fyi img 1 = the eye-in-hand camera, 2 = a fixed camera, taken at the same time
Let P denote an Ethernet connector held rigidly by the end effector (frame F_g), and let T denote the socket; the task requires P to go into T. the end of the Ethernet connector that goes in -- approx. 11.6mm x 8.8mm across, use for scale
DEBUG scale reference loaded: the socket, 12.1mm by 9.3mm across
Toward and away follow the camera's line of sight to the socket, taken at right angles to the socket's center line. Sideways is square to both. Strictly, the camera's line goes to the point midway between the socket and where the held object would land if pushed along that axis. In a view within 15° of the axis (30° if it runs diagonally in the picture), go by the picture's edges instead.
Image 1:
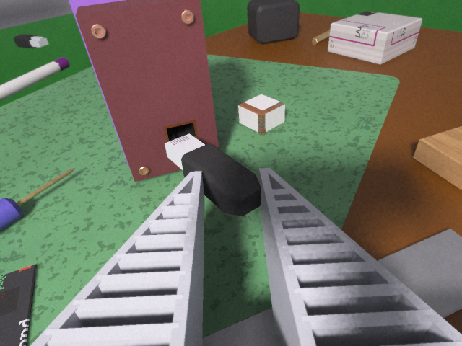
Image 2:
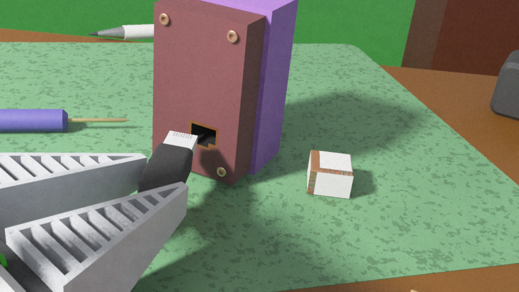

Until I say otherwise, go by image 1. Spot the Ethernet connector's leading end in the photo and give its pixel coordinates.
x=178, y=145
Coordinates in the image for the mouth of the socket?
x=181, y=132
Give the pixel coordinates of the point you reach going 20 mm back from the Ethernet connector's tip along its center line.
x=205, y=166
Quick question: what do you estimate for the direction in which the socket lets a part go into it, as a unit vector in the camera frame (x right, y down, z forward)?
[-0.32, -0.57, 0.76]
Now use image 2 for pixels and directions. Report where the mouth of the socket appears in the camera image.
x=203, y=134
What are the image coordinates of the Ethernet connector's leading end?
x=183, y=139
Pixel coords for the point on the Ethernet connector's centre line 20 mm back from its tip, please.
x=171, y=163
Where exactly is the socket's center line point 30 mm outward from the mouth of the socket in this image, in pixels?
x=163, y=163
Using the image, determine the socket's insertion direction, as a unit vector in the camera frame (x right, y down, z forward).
[0.44, -0.39, 0.81]
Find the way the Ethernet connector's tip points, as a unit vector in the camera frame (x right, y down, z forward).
[0.11, -0.46, 0.88]
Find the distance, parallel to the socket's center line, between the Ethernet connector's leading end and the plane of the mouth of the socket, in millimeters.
11 mm
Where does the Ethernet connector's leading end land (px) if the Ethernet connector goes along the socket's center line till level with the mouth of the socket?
x=196, y=130
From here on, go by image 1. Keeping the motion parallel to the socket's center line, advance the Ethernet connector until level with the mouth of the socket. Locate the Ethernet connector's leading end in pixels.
x=173, y=132
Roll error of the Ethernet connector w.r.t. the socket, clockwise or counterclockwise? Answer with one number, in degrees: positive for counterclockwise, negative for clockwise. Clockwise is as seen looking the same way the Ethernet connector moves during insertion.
-3
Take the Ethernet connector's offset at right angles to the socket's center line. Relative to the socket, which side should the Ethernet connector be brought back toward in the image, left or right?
Right
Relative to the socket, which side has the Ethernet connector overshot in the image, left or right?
Left
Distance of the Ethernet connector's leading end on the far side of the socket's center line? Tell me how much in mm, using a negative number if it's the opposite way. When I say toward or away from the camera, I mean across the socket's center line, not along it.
-1
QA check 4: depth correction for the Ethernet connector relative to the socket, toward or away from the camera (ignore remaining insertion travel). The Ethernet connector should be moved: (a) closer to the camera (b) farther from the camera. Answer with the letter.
b
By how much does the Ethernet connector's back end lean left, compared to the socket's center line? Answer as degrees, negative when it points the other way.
-19
